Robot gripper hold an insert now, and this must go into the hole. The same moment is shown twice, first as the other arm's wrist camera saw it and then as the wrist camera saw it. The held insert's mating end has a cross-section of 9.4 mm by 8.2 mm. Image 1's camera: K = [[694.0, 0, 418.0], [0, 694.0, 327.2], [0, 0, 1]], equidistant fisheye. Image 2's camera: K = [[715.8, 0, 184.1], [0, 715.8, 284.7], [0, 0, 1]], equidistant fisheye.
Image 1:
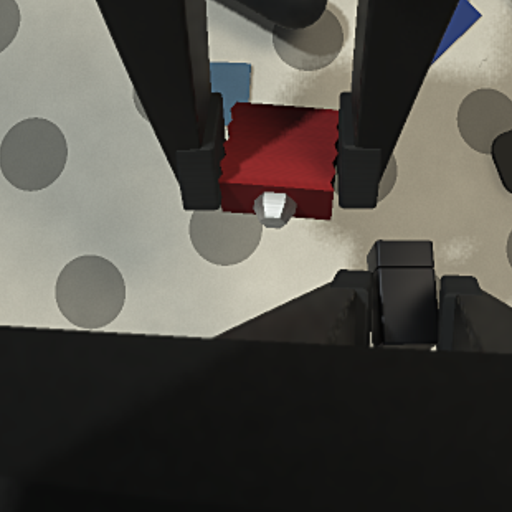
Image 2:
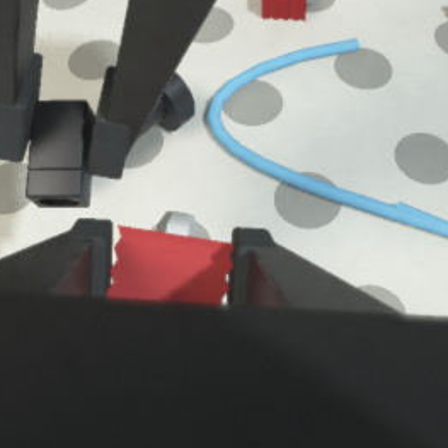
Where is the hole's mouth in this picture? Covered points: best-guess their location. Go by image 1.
x=398, y=247
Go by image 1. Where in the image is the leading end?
x=272, y=222
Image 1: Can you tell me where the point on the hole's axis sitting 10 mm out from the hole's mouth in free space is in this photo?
x=395, y=208
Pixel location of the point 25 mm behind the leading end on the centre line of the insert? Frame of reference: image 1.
x=286, y=128
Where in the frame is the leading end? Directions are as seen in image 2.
x=180, y=213
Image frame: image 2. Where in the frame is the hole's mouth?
x=58, y=202
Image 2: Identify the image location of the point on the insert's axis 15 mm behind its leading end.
x=169, y=280
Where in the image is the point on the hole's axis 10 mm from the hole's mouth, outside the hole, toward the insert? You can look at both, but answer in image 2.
x=55, y=244
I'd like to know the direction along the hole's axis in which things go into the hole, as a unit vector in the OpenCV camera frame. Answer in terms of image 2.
[0.03, -0.99, 0.11]
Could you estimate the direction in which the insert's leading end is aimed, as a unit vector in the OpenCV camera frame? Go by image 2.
[0.16, -0.99, 0.01]
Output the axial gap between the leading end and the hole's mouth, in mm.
3.7 mm
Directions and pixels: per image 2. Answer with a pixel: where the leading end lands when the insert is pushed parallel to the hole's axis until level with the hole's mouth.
x=180, y=197
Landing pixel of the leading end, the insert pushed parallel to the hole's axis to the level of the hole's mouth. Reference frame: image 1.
x=273, y=238
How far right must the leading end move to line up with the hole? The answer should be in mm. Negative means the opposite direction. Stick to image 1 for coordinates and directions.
28.2
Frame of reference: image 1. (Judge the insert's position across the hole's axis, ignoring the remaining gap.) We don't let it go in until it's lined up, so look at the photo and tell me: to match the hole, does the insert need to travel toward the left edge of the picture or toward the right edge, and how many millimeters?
Toward the right edge, 28.2 mm
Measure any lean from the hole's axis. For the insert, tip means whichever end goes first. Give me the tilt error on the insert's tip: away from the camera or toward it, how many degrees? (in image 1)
Toward the camera, 7°
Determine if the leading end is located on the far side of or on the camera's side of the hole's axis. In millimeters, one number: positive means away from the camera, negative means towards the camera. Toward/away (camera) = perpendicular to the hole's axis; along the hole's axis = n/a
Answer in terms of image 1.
-11.0
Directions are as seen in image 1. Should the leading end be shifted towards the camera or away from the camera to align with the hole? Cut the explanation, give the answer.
away
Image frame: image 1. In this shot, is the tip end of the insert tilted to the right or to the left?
It's tilted to the left.
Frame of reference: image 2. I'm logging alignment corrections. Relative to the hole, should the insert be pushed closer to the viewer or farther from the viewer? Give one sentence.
It should be pushed farther from the viewer.
